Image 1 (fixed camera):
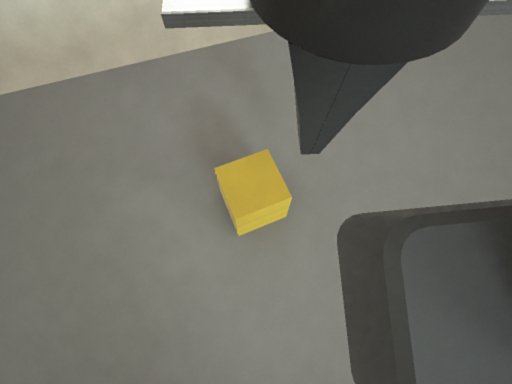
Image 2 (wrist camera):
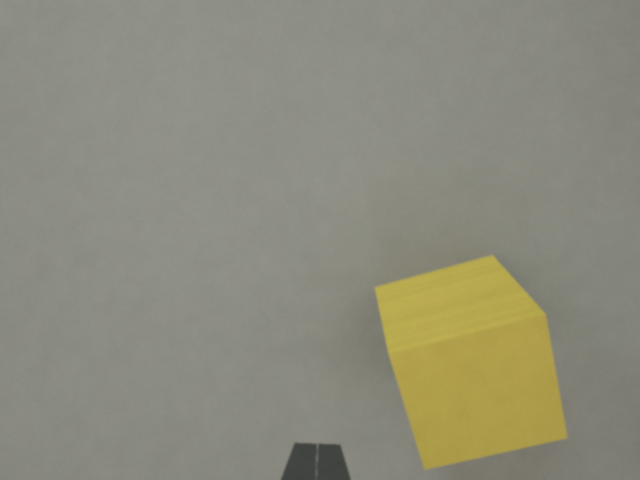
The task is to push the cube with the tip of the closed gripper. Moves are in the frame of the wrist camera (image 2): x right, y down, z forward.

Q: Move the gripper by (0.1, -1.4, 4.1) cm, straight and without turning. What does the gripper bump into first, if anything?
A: The table

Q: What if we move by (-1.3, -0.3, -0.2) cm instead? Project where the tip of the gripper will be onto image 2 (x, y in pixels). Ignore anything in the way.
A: (265, 454)

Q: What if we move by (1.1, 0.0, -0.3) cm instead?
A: (358, 468)
